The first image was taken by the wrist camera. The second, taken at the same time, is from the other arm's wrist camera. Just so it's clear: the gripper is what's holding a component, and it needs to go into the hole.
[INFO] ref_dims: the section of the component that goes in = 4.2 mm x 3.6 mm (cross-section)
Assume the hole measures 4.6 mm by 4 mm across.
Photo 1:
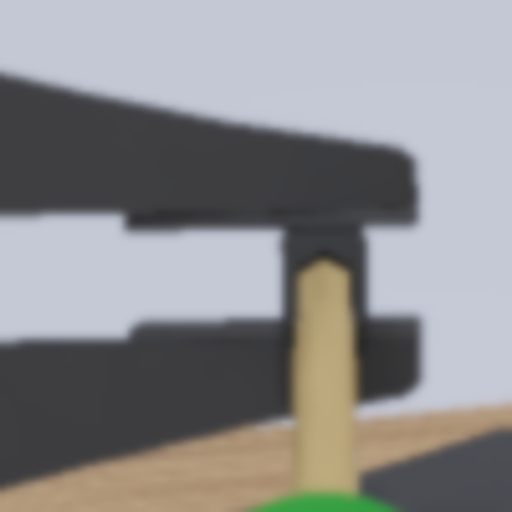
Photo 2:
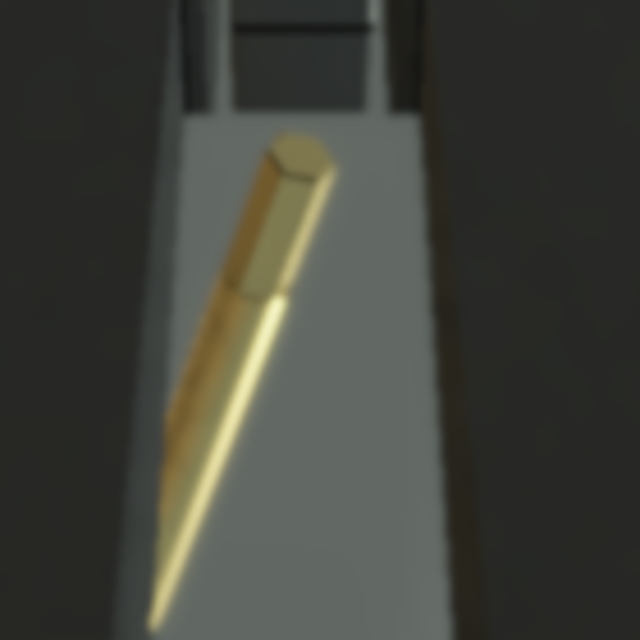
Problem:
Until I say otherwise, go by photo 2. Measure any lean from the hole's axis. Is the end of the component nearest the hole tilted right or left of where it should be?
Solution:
right

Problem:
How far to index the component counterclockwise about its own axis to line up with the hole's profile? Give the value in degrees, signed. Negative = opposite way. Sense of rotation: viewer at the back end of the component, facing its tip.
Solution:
0.0
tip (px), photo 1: (325, 286)
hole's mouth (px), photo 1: (325, 282)
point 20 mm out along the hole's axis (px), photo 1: (325, 296)
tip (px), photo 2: (301, 154)
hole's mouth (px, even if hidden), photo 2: (301, 75)
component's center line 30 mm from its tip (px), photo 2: (176, 484)
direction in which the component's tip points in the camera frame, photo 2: [0.26, -0.79, -0.55]
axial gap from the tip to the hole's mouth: 6.0 mm
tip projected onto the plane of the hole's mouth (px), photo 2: (301, 75)
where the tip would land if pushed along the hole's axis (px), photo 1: (325, 282)
